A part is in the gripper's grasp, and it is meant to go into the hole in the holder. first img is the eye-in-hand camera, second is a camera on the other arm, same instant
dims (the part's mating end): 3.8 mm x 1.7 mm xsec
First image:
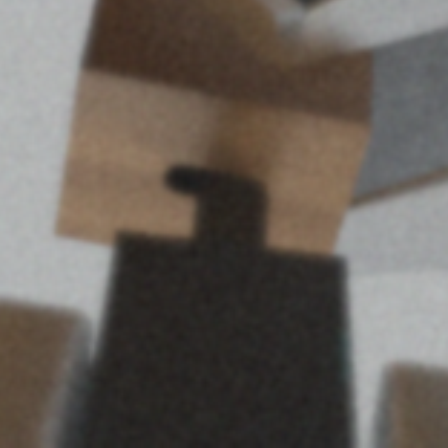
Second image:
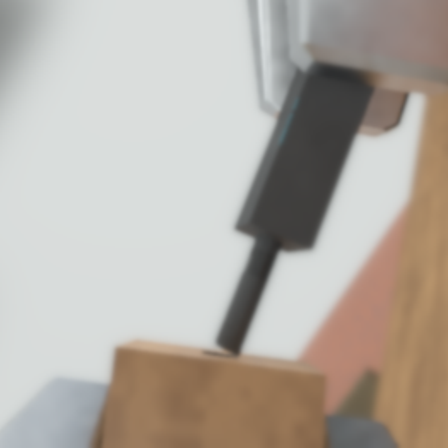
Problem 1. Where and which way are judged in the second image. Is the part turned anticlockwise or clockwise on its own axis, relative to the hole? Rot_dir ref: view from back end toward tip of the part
anticlockwise
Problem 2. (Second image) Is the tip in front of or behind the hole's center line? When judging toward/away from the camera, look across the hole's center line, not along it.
in front
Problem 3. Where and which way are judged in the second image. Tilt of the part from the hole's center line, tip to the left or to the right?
left
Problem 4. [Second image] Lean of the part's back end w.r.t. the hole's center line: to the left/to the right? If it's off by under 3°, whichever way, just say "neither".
right
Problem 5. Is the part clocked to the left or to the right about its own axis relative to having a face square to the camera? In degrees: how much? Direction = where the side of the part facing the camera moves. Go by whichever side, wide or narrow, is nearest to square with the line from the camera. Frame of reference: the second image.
right, 6°
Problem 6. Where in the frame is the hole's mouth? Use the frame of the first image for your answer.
(204, 184)
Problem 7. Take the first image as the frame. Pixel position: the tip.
(232, 190)
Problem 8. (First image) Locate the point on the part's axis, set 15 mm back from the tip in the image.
(220, 385)
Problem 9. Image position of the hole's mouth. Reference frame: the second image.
(219, 354)
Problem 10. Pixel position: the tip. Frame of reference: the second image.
(226, 349)
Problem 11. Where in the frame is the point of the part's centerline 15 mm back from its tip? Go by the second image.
(307, 141)
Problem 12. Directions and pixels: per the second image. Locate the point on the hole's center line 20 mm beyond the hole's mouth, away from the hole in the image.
(246, 68)
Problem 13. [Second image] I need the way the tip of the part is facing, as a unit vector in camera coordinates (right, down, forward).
[-0.40, 0.89, -0.22]
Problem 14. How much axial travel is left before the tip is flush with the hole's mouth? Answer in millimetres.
0.4 mm
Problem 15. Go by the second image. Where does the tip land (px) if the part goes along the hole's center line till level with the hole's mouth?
(225, 356)
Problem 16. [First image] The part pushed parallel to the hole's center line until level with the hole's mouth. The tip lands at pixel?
(233, 184)
